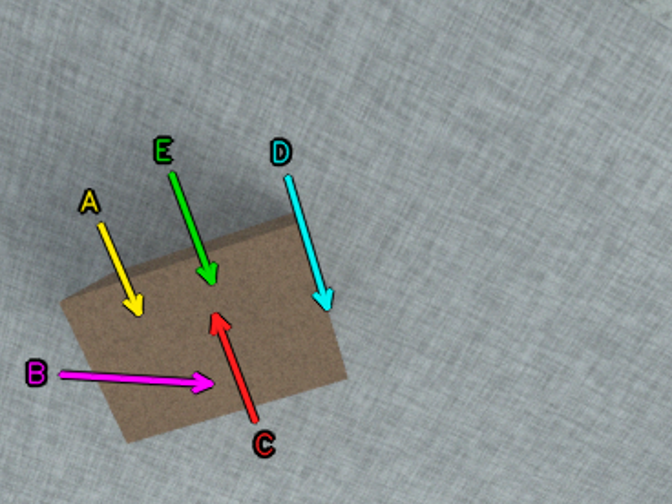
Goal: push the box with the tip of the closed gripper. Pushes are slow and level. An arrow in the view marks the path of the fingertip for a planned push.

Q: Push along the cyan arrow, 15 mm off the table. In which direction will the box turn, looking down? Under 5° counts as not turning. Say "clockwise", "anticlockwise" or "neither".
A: clockwise
